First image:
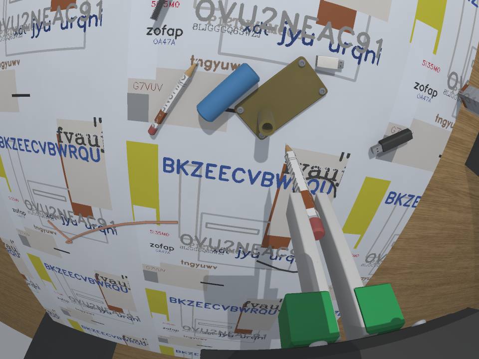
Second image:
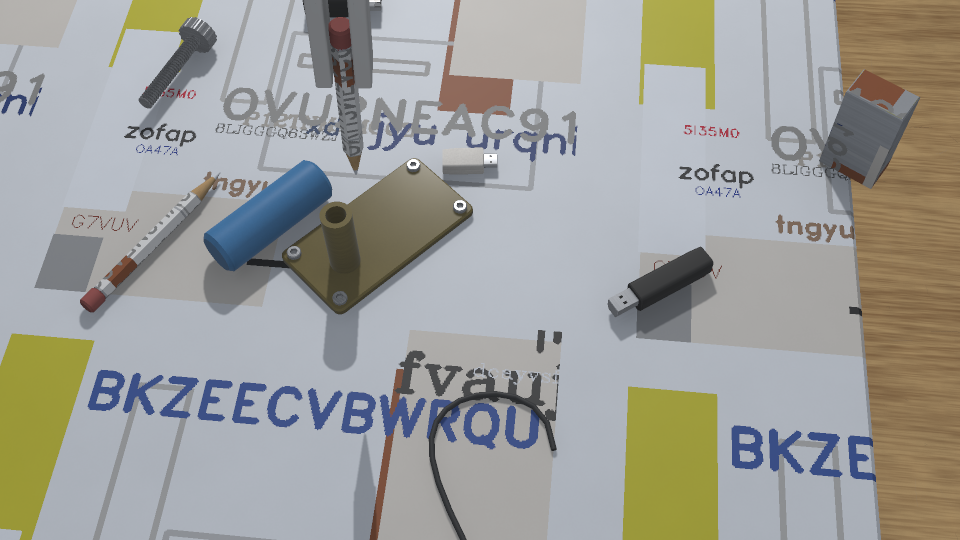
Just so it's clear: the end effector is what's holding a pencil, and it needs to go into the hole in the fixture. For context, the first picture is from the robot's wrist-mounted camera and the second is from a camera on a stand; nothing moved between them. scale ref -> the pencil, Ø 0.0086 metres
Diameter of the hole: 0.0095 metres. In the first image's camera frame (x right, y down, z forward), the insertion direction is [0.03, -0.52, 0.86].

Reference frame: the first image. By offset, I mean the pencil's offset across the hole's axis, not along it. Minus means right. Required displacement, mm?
11.5 mm
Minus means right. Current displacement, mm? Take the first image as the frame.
-11.5 mm
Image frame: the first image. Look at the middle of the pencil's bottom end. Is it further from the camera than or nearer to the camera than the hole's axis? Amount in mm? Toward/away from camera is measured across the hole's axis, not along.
4.6 mm further
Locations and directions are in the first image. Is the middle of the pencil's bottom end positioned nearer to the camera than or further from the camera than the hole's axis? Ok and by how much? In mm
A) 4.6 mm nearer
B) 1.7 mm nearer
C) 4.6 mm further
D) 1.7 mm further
C
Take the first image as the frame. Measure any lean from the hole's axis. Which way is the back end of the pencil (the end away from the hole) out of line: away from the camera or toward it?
Away from the camera
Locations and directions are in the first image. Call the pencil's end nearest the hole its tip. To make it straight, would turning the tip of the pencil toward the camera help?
No
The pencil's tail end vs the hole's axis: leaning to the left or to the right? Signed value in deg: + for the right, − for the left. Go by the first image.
1.5
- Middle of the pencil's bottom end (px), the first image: (285, 143)
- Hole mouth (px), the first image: (267, 128)
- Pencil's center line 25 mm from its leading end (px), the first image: (291, 160)
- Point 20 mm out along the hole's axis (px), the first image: (268, 136)
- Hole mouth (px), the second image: (335, 214)
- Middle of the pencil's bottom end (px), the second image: (356, 173)
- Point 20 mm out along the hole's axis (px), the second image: (330, 188)
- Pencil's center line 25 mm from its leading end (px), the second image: (352, 139)
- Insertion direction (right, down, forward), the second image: [0.01, 0.53, 0.85]
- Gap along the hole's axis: 31.0 mm
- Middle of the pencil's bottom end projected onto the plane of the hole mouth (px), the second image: (363, 215)
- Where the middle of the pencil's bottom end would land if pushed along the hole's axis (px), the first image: (281, 129)
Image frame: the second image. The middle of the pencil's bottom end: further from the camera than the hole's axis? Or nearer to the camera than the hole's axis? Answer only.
Nearer
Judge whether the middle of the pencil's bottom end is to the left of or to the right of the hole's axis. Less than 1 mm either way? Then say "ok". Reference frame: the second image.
Right
